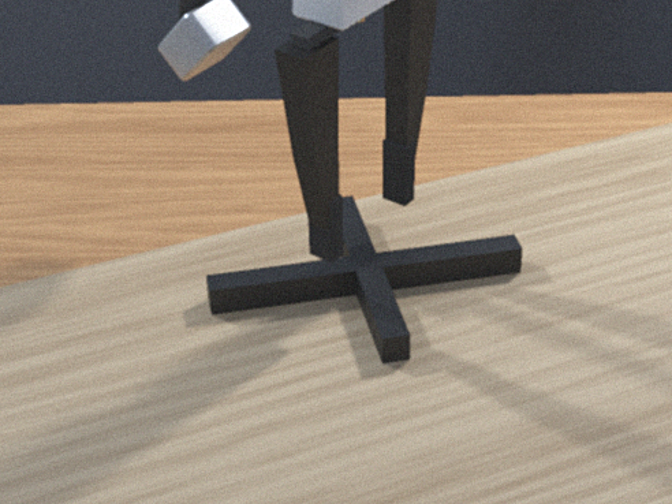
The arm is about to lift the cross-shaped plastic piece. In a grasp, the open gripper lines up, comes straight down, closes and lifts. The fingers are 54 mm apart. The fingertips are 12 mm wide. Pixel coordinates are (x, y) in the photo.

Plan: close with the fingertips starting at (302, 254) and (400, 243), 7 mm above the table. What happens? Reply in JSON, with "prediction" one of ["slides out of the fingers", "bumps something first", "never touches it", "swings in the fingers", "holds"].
{"prediction": "holds"}
